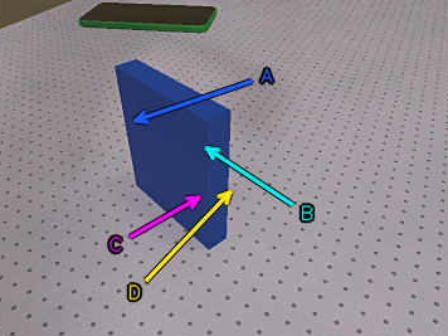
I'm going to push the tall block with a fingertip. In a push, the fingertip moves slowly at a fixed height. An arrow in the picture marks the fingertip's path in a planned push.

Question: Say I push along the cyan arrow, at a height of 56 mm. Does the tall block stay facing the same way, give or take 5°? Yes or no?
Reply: Yes
